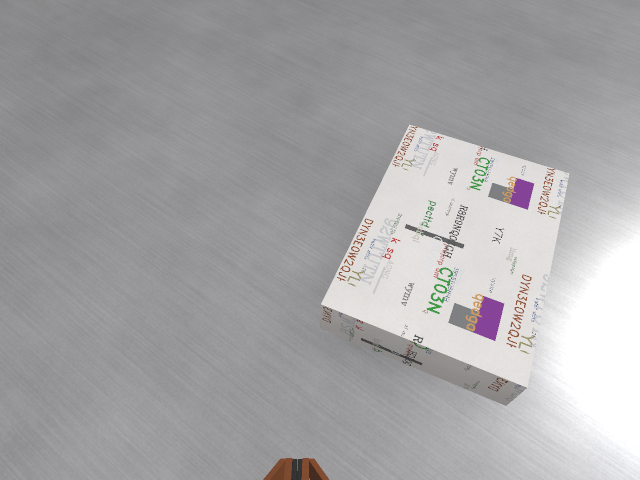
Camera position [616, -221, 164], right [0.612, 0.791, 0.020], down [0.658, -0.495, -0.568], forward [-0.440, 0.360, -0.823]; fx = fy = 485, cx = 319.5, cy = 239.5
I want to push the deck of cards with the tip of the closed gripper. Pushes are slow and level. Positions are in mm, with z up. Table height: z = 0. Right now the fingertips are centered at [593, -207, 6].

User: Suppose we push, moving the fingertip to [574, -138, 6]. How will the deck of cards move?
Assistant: It slides along with almost no turn.

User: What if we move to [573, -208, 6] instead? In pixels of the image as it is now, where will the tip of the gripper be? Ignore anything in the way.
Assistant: [258, 414]
